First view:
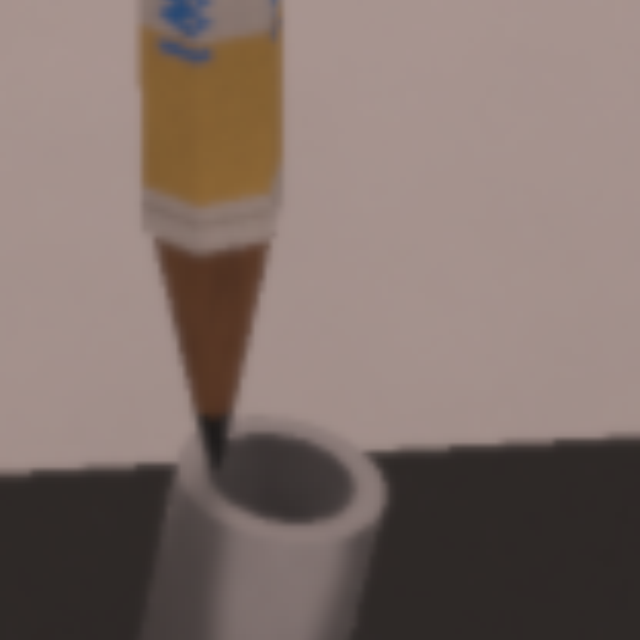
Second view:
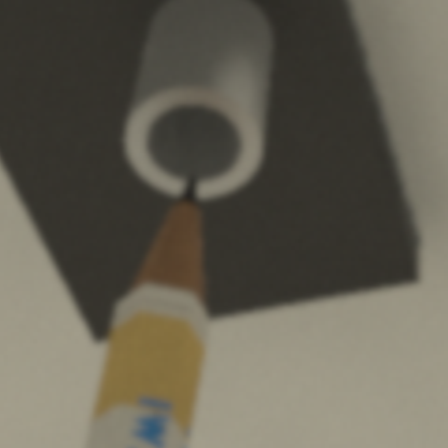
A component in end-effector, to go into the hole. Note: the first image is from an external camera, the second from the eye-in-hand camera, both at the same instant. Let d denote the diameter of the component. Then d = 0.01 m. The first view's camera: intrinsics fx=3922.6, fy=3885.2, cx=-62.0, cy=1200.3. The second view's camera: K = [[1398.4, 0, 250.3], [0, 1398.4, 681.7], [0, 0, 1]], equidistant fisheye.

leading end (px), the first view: (214, 464)
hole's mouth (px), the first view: (281, 477)
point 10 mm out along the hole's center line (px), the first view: (308, 361)
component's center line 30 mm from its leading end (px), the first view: (211, 73)
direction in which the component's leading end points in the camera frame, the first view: [0.05, 0.74, 0.67]
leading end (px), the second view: (192, 180)
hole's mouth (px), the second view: (193, 143)
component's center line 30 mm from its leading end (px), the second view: (147, 395)
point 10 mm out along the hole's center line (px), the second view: (185, 197)
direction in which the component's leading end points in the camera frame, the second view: [0.13, -0.91, 0.38]
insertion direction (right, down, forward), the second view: [0.06, -0.83, 0.55]
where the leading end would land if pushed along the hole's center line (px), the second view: (192, 178)
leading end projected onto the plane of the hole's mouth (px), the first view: (213, 467)
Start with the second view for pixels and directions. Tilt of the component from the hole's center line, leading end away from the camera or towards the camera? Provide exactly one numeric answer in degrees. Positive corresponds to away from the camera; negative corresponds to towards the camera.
-11
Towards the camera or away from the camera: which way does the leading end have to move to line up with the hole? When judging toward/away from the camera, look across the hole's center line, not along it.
towards
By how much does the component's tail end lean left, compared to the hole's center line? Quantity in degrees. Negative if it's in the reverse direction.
2
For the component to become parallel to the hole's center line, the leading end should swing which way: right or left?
left
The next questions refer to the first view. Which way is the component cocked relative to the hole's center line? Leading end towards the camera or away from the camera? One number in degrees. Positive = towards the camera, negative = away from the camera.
2
